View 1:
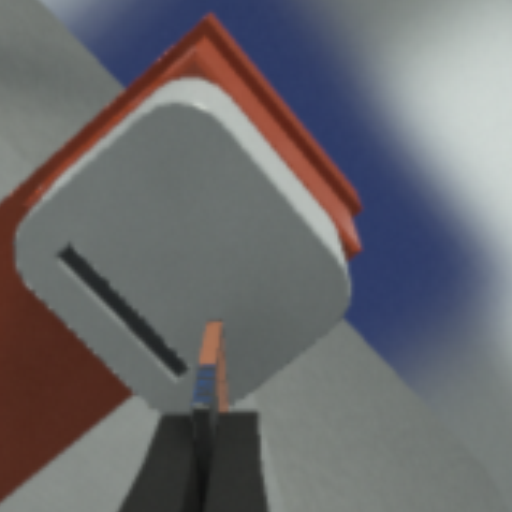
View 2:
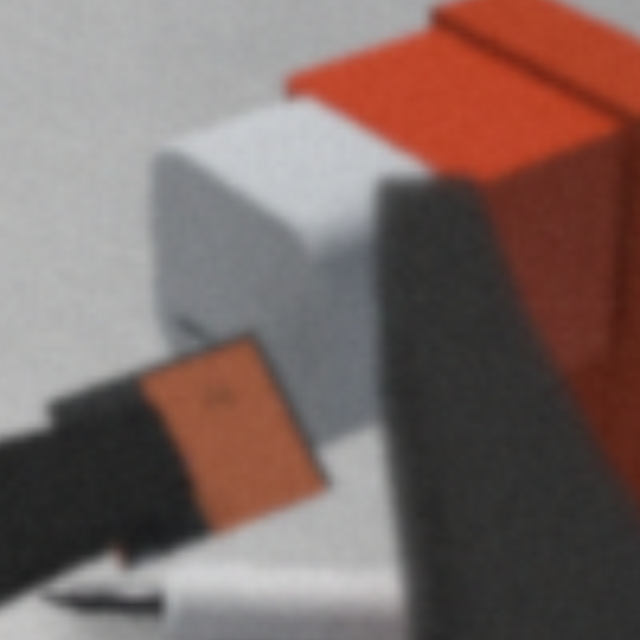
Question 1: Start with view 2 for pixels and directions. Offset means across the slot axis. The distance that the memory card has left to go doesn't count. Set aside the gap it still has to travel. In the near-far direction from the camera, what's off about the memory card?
It's too near the camera.
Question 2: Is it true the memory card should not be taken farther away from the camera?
No
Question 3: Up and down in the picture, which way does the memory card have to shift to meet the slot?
Up
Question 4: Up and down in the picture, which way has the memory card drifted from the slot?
Down
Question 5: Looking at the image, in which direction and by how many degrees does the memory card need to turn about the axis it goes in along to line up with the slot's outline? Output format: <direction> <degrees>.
counterclockwise 37
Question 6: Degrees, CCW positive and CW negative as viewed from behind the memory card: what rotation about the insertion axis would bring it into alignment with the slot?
37°
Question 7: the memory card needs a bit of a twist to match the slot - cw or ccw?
ccw
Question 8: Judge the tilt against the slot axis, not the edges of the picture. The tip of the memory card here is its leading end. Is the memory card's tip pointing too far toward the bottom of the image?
Yes
